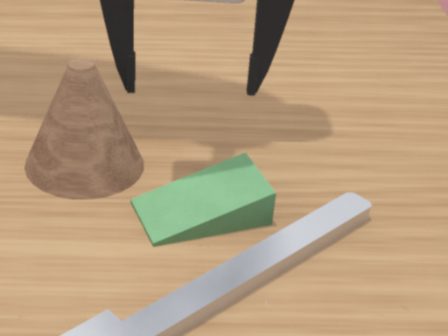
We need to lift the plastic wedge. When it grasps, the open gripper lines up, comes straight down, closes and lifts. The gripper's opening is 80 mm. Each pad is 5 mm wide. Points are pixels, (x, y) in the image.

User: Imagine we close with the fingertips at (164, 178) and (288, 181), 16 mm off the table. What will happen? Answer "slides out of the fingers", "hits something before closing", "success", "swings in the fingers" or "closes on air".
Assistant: slides out of the fingers
